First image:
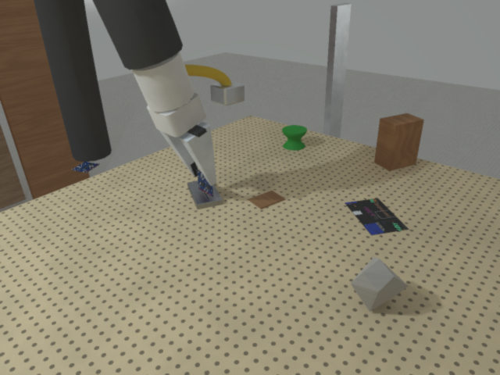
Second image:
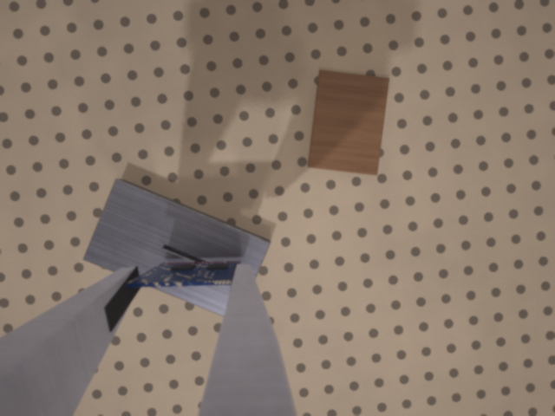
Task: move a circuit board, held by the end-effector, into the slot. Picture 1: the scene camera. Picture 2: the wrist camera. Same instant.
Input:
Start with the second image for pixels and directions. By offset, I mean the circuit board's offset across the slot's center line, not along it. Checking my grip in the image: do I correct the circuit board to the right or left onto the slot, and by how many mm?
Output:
Left, 1 mm
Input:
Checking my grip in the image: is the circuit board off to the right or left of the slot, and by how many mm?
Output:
Right, 1 mm
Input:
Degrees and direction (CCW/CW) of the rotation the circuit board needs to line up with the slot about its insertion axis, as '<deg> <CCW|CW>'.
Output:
24 CW
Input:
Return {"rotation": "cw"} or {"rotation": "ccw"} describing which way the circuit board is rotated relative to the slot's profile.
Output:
{"rotation": "ccw"}
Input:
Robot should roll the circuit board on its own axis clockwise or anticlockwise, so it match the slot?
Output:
clockwise
